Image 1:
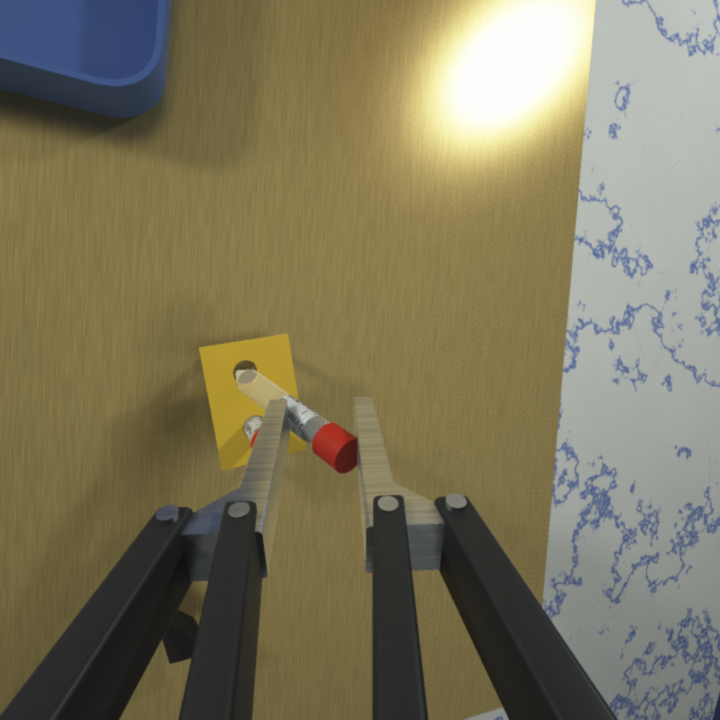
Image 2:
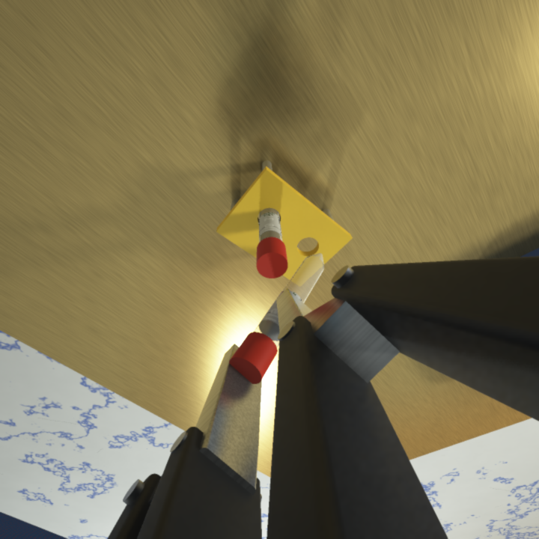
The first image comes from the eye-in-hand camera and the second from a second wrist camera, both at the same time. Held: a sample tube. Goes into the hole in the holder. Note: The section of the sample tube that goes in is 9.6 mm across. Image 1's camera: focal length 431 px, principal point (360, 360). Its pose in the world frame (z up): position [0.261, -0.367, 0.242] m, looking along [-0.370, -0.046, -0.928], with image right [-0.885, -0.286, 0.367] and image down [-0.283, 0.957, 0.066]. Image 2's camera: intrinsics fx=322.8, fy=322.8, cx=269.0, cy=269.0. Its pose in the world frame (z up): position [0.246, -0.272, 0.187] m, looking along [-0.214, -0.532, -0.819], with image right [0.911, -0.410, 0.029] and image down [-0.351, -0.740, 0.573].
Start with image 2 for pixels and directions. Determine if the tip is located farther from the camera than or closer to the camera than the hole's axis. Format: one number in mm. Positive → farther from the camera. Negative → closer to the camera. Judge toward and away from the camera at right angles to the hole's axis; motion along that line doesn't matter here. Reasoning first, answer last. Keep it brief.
Tip at (320, 255), hole at (308, 247)
Gap along the axis ≈ 11.1 mm
Pushed straight in, it lands at (316, 242)
Its miss has a component of 1.6 px closer to the camera
Scale that way ≈ 1.73 px/mm
Offset = 1.6 / 1.73 = 0.9 mm
Answer: -0.9

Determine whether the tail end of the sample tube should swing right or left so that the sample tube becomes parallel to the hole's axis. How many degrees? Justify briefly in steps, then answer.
Tip at (320, 255)
50 mm back along its center line: (272, 327)
If it were straight, that would be at (343, 335)
The difference has a component of 66.7 px left
At about 2.92 px/mm, that's 66.7 / 2.92 = 22.8 mm
Its tail end leans asin(22.8 / 50) = 27° that way, so its tip points right
Answer: 27 degrees right

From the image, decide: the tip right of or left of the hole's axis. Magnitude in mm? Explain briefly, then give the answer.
Tip at (320, 255), hole at (308, 247)
Gap along the axis ≈ 11.1 mm
Pushed straight in, it lands at (316, 242)
Its miss has a component of 9.2 px right
Scale that way ≈ 2.06 px/mm
Offset = 9.2 / 2.06 = 4.5 mm
Answer: 4.5 mm right
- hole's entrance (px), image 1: (246, 372)
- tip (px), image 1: (238, 373)
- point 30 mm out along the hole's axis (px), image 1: (255, 380)
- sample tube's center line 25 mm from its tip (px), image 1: (270, 397)
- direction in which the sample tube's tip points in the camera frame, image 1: [-0.67, -0.34, 0.66]
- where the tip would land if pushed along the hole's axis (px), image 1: (235, 370)
